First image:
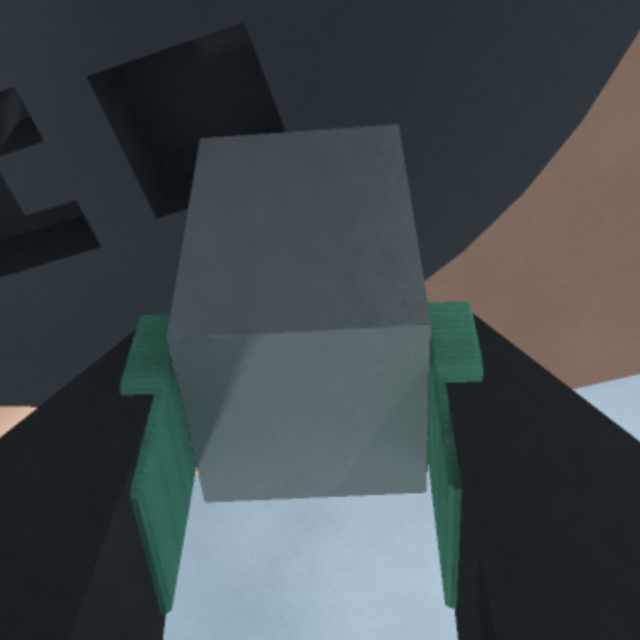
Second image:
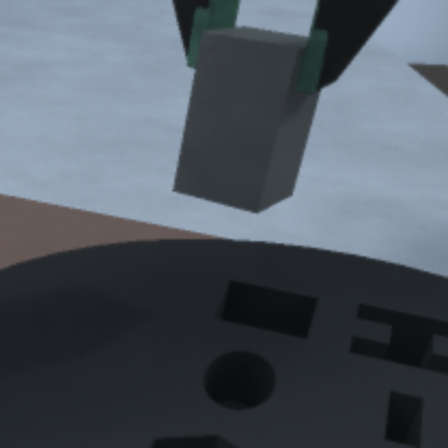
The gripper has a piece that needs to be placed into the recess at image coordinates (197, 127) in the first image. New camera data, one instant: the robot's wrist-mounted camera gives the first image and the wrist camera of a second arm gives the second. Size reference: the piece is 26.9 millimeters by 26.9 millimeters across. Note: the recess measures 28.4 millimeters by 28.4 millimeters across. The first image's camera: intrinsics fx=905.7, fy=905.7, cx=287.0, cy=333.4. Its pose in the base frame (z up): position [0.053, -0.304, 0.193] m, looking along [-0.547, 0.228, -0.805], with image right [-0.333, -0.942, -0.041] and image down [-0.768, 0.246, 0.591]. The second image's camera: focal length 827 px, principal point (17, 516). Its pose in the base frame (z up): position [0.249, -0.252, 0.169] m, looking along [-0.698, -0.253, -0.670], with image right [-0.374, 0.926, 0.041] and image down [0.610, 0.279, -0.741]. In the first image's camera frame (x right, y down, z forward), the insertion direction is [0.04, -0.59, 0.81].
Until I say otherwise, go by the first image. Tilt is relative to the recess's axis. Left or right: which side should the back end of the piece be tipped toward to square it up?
Left

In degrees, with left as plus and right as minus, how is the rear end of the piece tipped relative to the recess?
-3°

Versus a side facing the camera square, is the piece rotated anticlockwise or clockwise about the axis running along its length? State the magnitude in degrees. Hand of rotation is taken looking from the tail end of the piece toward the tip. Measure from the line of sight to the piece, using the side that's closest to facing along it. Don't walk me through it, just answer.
anticlockwise, 4°

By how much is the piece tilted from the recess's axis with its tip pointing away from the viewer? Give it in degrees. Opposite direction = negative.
-5

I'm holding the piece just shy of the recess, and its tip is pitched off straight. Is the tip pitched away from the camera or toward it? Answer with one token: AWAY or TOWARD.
TOWARD

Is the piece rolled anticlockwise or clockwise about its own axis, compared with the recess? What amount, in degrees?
clockwise, 15°

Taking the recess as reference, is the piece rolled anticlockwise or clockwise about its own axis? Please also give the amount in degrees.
clockwise, 15°

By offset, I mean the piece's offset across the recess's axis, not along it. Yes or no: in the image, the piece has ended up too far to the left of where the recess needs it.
No
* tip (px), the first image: (305, 214)
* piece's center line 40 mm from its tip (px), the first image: (306, 414)
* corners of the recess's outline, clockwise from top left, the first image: (86, 76), (244, 21), (301, 174), (156, 218)
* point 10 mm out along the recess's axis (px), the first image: (189, 151)
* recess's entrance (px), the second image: (266, 307)
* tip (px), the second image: (233, 193)
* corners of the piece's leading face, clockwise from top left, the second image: (172, 191), (212, 175), (292, 195), (257, 214)
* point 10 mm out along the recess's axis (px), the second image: (274, 277)
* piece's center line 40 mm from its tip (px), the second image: (268, 40)
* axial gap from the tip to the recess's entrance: 30.0 mm
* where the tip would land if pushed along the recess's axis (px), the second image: (213, 286)
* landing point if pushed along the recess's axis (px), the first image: (310, 129)

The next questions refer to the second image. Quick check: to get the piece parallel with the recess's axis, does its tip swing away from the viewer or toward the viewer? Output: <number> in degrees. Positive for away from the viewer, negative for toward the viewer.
5

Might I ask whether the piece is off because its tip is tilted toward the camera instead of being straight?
Yes

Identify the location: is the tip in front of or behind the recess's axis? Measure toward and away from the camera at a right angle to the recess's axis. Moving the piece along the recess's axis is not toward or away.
behind
